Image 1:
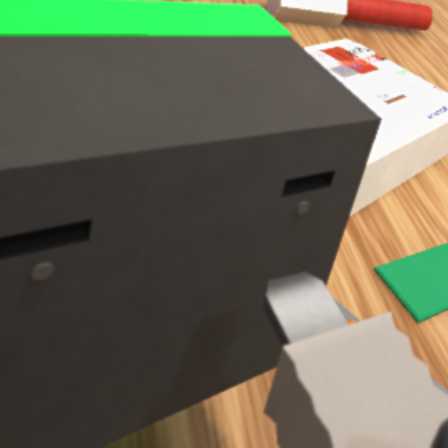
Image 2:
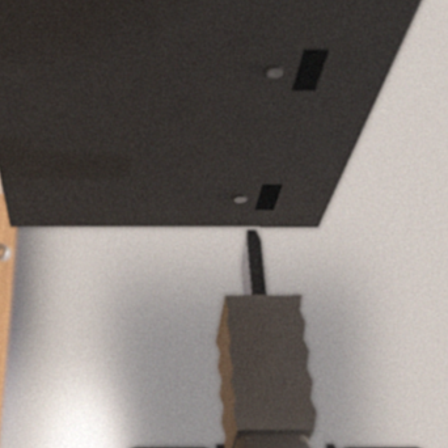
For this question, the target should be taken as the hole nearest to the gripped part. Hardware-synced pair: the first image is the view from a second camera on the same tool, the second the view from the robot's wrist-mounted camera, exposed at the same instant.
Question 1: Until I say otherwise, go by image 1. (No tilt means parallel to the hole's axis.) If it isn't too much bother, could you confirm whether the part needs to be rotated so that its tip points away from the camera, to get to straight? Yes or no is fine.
No

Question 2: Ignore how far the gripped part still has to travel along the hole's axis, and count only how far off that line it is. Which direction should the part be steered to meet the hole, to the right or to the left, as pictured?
It should be steered to the right.

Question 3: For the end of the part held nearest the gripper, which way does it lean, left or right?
left

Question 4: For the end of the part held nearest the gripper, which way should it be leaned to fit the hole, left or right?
right

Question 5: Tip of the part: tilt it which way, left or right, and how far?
5.0° to the left
